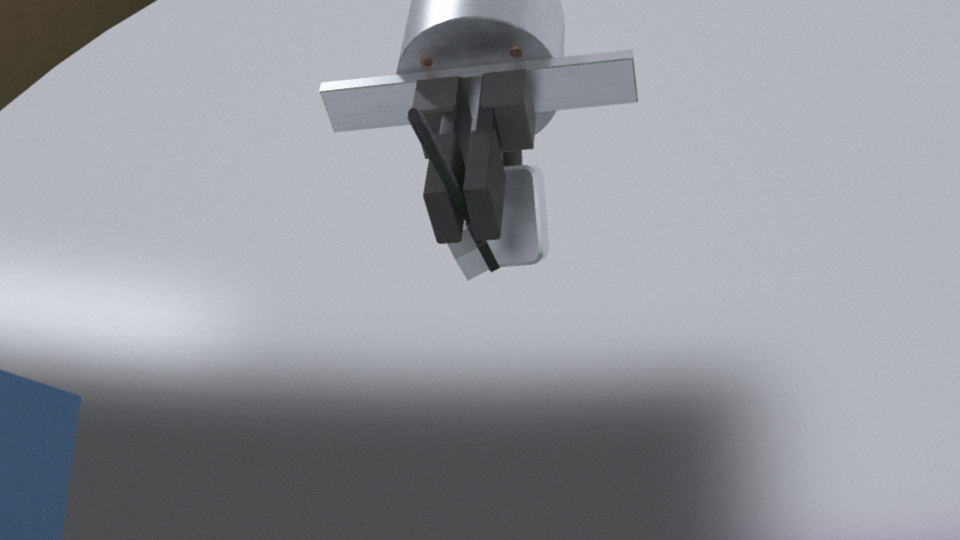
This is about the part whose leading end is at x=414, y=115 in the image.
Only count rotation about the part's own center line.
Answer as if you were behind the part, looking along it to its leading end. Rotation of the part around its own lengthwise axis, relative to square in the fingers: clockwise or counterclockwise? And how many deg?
Clockwise, 25°
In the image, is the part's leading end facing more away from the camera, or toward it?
Toward
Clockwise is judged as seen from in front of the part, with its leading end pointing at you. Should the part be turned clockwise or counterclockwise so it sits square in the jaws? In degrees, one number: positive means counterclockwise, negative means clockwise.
-25
